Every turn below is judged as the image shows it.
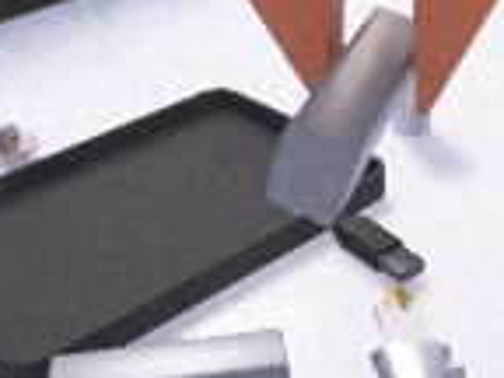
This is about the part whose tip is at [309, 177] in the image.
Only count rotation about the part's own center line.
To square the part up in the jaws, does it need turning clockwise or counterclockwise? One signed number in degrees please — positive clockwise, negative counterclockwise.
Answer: -18
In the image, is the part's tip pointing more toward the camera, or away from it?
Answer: toward
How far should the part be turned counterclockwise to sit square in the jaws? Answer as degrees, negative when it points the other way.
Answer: 18
